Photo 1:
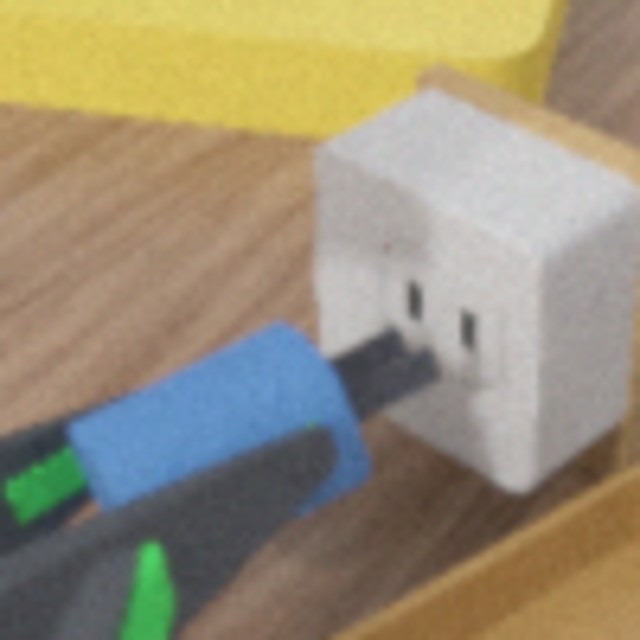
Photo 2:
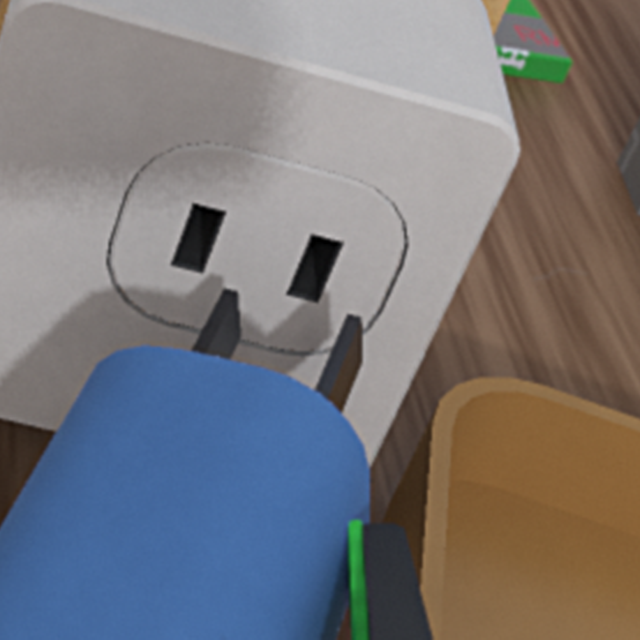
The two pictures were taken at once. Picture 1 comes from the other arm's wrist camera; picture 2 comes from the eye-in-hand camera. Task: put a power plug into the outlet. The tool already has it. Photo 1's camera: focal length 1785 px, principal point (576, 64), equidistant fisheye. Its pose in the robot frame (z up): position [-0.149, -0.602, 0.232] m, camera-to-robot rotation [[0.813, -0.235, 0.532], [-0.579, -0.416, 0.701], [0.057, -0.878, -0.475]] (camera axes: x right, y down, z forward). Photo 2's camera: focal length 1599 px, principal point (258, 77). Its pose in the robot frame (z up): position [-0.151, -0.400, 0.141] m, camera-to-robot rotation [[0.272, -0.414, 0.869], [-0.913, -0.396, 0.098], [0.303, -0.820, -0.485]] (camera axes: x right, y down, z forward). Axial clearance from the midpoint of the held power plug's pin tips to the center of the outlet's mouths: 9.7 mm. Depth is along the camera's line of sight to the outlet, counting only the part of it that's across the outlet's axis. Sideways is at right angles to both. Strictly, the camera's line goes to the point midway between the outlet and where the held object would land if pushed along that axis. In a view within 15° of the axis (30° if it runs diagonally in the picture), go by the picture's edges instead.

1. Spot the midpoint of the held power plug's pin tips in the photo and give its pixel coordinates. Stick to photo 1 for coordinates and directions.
(420, 349)
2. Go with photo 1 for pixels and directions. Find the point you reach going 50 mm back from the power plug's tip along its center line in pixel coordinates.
(160, 484)
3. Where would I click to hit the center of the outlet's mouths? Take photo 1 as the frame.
(440, 315)
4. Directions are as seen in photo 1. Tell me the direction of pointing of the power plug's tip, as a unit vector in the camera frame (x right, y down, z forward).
[0.81, -0.39, 0.43]
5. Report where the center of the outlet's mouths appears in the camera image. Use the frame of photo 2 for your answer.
(256, 254)
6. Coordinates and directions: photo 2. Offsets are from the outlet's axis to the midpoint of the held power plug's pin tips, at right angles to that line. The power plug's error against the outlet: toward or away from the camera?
Away
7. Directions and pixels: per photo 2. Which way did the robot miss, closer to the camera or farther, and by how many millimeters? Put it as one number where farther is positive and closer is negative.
+1.2 mm
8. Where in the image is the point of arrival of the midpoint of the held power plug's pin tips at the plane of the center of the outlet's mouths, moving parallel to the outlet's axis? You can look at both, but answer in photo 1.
(457, 324)
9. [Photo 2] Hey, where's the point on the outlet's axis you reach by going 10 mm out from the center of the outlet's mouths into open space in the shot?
(256, 315)
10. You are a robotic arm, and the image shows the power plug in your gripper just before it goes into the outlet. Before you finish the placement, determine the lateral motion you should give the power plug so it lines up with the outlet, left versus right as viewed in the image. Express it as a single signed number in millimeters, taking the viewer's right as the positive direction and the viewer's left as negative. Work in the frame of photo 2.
-3.8 mm
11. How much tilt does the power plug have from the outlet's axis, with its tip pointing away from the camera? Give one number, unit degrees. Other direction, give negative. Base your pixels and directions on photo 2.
-5
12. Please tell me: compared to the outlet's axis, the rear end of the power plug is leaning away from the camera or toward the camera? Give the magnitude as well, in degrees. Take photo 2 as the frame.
Away, 5°
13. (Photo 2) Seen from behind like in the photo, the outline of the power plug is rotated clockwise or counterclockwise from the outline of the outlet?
counterclockwise
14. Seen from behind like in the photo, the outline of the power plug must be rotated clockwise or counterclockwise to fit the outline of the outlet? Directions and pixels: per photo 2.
clockwise
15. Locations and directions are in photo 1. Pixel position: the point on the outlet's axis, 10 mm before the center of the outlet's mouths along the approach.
(401, 340)
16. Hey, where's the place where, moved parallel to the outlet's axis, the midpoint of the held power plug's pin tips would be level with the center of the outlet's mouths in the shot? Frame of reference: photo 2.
(292, 263)
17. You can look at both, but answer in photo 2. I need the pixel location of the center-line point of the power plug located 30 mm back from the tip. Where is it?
(183, 561)
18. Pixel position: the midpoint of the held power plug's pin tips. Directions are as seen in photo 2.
(294, 322)
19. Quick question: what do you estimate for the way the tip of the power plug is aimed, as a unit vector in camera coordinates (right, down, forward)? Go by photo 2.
[0.33, -0.56, 0.76]
